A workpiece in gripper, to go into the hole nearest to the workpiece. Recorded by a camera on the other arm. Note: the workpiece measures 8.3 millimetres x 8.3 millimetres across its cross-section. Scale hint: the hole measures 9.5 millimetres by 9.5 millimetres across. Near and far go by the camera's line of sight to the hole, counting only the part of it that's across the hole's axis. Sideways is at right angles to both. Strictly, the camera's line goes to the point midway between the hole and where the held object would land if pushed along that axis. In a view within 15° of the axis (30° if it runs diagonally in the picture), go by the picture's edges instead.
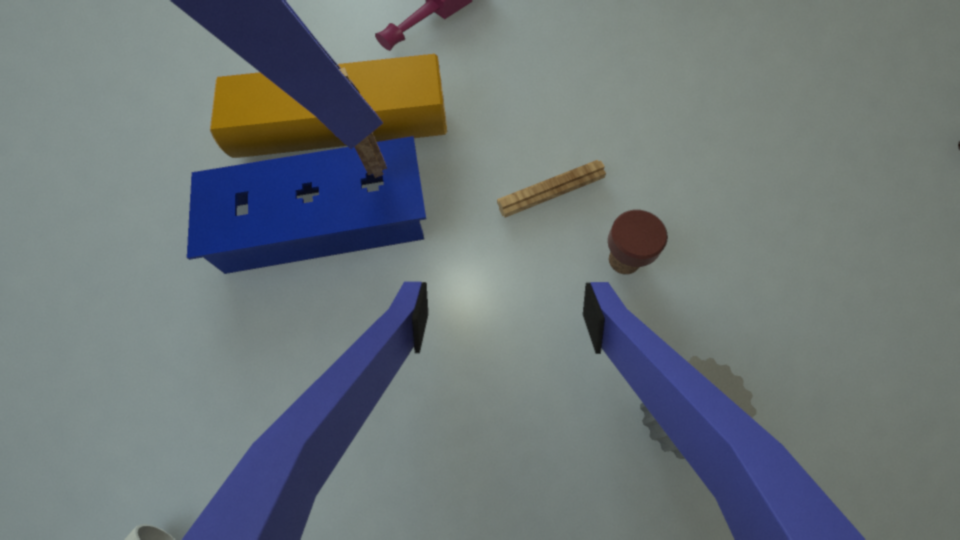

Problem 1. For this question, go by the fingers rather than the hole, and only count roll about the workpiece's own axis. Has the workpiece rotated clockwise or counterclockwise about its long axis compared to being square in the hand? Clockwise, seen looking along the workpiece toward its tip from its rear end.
Clockwise
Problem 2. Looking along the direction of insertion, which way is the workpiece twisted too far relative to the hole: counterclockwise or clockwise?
counterclockwise
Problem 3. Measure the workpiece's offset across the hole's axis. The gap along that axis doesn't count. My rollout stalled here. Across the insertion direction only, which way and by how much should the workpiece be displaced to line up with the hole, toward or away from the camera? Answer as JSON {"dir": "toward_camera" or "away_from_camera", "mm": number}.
{"dir": "toward_camera", "mm": 2}
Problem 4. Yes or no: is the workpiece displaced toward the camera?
No
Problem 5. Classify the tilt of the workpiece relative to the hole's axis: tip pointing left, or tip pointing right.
Right
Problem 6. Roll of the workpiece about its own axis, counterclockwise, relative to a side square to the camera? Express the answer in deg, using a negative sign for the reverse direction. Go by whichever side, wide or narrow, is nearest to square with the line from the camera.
-5
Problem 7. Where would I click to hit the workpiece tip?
(376, 168)
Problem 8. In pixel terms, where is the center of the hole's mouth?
(371, 181)
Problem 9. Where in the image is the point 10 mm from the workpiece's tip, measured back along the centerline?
(369, 153)
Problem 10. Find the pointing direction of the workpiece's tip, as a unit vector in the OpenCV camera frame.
[0.06, 0.38, 0.92]
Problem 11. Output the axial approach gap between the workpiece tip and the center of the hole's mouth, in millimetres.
4
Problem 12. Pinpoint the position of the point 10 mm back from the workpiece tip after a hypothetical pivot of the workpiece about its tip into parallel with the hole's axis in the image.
(370, 153)
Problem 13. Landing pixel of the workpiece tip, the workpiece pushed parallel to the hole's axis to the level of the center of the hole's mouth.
(378, 174)
